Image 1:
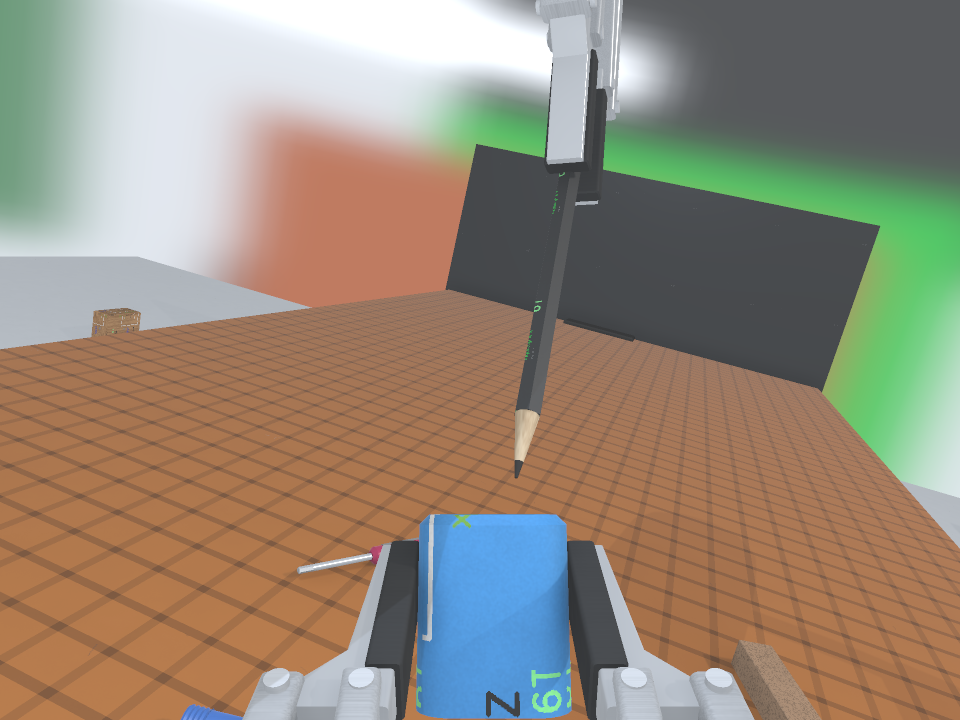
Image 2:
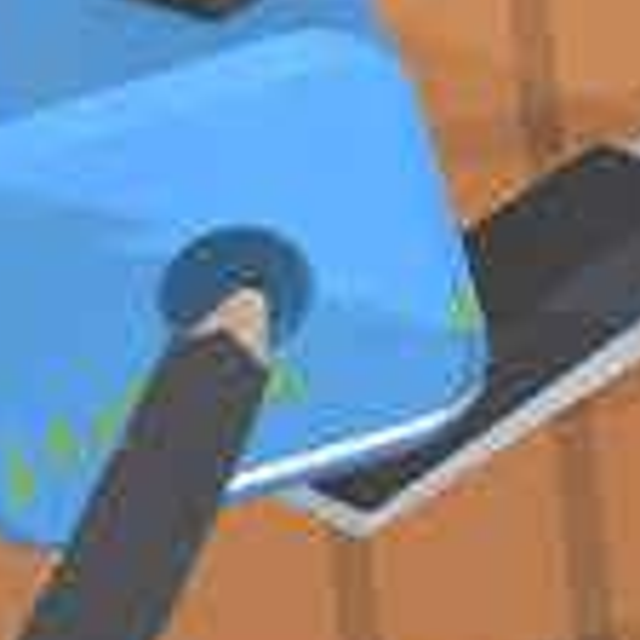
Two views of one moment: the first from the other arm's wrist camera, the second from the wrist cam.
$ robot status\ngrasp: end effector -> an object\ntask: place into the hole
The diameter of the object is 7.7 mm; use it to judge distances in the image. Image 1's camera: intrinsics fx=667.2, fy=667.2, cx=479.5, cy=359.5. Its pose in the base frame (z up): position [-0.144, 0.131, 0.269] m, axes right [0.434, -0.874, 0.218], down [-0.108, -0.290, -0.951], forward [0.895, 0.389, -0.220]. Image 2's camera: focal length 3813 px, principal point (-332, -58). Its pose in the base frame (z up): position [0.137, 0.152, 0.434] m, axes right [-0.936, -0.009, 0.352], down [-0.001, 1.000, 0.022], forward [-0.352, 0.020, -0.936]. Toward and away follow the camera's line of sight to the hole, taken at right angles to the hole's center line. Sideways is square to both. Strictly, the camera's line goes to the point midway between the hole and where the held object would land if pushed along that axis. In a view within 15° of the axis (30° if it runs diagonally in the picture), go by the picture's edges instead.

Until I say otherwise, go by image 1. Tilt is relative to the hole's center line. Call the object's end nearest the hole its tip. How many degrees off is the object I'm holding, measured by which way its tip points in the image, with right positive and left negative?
-10°
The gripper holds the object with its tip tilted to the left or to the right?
The tip is tilted to the left.
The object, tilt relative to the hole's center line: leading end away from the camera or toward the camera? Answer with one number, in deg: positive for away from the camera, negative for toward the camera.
-18
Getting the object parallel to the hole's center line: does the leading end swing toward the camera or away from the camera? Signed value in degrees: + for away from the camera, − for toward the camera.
18
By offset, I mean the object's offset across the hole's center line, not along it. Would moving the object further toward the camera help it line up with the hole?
No
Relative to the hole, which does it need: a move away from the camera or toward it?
away
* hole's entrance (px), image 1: (492, 514)
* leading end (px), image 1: (516, 478)
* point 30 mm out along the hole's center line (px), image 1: (492, 396)
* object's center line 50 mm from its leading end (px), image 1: (544, 315)
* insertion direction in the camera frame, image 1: [0.00, 0.98, -0.22]
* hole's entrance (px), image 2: (236, 298)
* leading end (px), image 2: (260, 279)
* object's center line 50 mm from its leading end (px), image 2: (108, 605)
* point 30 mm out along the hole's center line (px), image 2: (312, 522)
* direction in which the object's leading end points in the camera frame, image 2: [0.31, -0.28, 0.91]
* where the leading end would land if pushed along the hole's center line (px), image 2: (239, 219)
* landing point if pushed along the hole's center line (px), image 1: (516, 514)
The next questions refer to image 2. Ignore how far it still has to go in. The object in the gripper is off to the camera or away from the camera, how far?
To the camera, 5.9 mm.
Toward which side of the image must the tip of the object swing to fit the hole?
Left
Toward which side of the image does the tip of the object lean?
Right
